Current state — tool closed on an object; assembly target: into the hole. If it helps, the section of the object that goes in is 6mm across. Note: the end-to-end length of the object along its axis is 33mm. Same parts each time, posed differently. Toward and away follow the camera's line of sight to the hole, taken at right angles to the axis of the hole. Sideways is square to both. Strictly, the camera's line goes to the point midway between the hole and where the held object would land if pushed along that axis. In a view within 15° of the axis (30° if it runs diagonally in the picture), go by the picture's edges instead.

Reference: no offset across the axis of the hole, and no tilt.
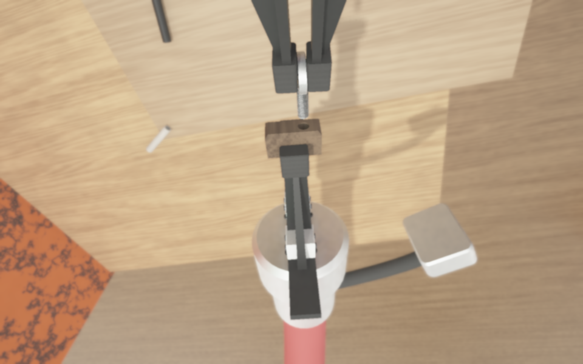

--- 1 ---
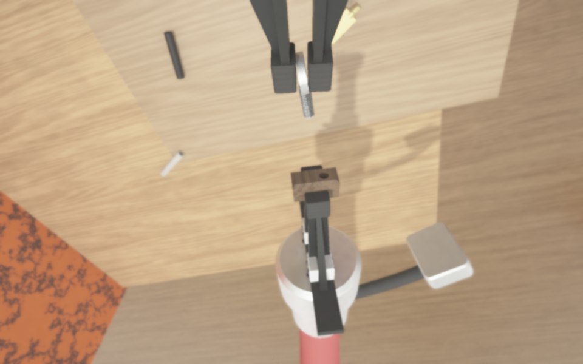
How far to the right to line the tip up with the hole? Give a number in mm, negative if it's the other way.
8

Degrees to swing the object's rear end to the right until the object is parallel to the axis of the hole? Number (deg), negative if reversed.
6

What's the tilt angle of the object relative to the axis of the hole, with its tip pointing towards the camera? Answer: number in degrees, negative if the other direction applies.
0
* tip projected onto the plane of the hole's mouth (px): [311, 175]
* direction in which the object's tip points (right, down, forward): [0.18, 0.63, 0.75]

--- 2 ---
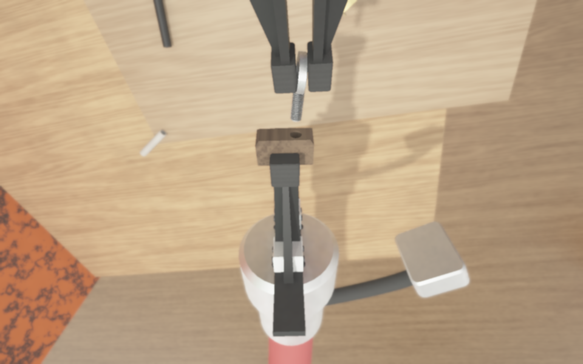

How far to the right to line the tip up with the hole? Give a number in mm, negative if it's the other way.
0

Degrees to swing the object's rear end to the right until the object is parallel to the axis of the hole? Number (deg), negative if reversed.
-6

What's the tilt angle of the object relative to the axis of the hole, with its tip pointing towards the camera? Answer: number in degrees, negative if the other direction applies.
6
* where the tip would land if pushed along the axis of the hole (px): [295, 130]
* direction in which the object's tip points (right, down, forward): [-0.09, 0.76, 0.65]

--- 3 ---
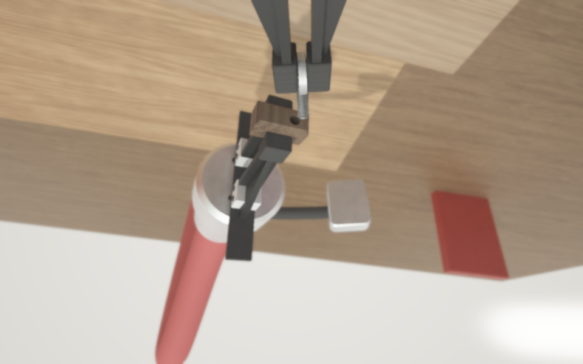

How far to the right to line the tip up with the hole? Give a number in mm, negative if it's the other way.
-2

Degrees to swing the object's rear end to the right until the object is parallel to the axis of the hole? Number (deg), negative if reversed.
33

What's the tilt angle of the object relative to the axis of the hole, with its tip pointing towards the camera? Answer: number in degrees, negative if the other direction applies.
7
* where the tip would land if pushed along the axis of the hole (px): [296, 123]
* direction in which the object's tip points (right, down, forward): [0.06, 0.65, 0.76]

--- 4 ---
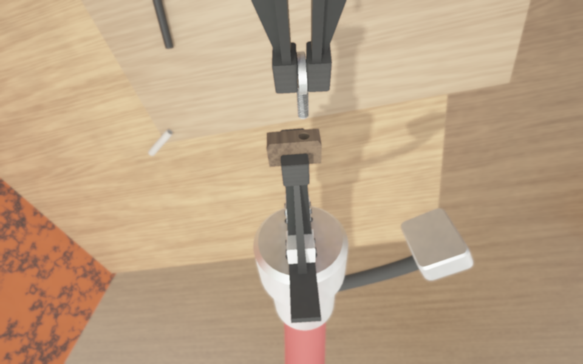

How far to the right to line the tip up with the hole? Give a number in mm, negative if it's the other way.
0

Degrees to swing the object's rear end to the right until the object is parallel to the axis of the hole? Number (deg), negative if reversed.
0

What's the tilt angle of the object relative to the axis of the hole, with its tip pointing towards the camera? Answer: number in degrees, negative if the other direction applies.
0
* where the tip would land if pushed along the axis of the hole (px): [303, 136]
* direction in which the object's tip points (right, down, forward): [0.06, 0.65, 0.76]

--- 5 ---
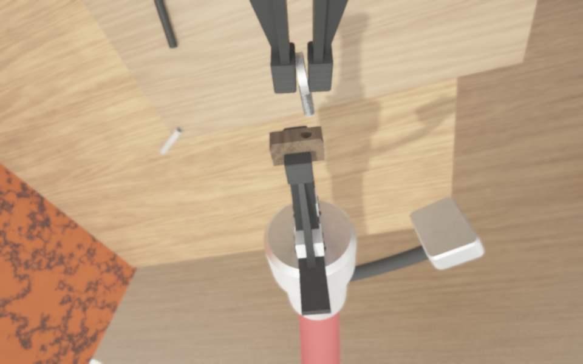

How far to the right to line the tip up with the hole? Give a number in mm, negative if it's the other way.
-3

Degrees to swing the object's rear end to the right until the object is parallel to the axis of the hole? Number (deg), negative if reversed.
4

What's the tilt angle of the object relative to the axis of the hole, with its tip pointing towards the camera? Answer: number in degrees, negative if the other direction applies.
-2
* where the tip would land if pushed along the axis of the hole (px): [311, 133]
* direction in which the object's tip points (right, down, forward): [0.18, 0.57, 0.80]

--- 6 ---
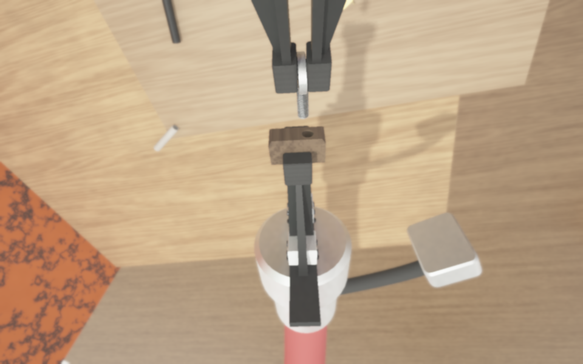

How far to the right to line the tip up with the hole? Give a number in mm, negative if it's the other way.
2

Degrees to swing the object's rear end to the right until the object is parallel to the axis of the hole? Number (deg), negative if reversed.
0

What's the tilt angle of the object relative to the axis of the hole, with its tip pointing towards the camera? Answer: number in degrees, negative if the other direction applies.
0
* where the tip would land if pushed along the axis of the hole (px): [303, 129]
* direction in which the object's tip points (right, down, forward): [0.06, 0.65, 0.76]
